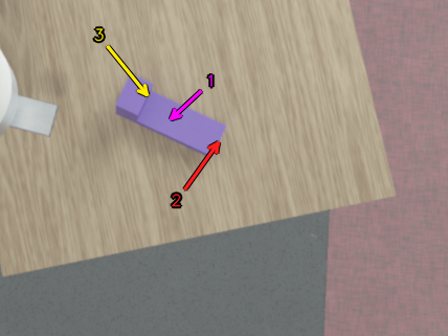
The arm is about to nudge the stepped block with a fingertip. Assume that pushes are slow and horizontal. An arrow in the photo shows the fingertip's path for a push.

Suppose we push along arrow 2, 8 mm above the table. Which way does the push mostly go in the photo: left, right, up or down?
up

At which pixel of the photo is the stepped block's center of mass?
[158, 112]

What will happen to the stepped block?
It slides, and turns counterclockwise by about 20° (seen from above).
